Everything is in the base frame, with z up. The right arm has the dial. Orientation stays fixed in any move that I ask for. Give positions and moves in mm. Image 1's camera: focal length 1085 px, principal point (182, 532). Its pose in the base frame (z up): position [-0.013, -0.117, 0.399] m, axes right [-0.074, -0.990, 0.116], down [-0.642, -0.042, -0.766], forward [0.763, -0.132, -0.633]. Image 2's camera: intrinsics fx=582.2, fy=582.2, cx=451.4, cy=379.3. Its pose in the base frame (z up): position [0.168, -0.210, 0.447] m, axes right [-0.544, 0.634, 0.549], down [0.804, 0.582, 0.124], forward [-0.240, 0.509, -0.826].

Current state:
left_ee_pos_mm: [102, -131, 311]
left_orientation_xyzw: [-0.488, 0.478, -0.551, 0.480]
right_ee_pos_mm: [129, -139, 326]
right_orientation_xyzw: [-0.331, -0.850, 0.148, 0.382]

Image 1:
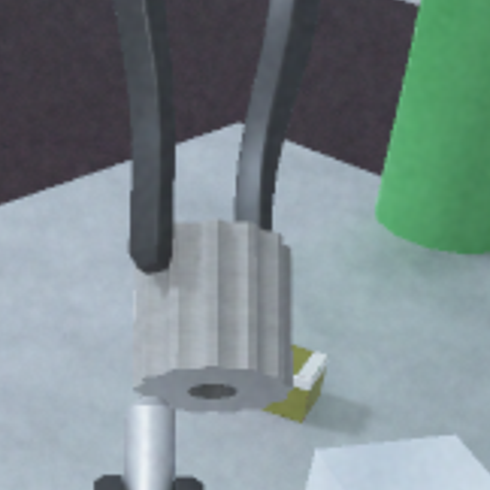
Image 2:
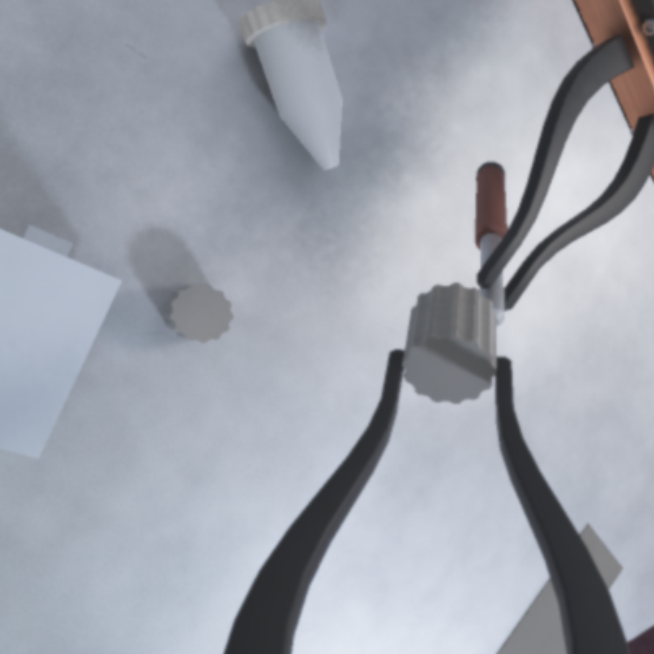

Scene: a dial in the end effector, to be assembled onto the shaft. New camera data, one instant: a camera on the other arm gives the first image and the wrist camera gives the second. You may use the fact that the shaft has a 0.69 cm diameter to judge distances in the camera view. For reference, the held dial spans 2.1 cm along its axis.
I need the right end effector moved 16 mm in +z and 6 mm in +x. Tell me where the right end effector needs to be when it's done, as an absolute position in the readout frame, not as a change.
[135, -139, 342]
